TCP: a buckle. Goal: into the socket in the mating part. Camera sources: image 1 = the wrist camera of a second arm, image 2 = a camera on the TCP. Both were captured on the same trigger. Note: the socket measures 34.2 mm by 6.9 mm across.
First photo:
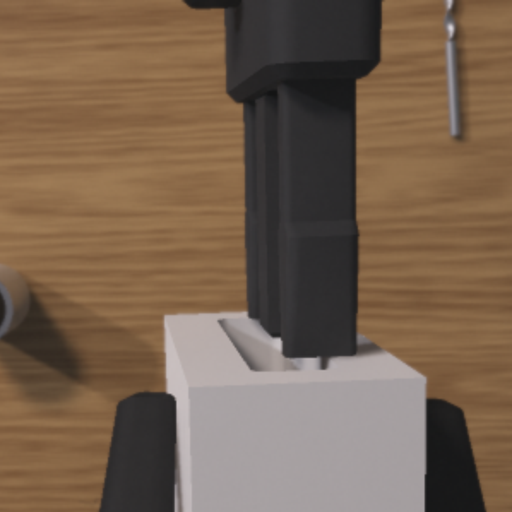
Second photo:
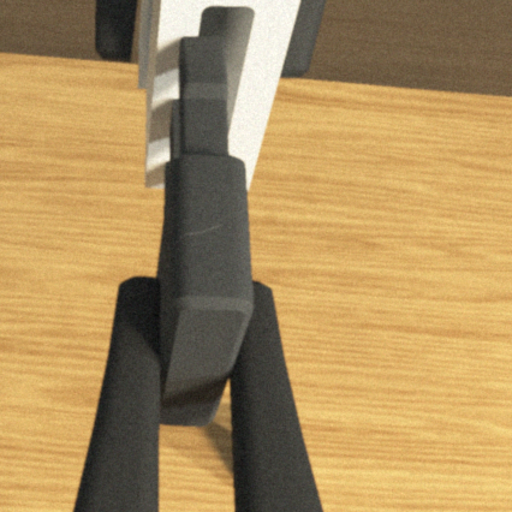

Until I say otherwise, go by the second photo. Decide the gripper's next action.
Shift the buckle 0.0032 m to the right and 0.0025 m toward the viewer. Then push it straight in.
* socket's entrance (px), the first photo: (269,340)
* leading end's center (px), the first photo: (295,333)
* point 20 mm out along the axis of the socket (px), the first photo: (265,113)
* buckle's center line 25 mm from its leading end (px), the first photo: (291,54)
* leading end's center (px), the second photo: (191,112)
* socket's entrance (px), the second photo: (212,98)
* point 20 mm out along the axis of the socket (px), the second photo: (216,212)
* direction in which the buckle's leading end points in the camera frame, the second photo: [0.06, -0.87, 0.49]
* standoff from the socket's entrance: 0.0002 m
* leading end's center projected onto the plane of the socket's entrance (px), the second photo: (191,111)
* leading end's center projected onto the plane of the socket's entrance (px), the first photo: (295,334)
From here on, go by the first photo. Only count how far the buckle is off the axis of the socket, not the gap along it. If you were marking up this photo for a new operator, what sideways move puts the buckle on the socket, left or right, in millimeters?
Left, 2.4 mm
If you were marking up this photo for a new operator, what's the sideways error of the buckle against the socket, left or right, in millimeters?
Right, 2.4 mm
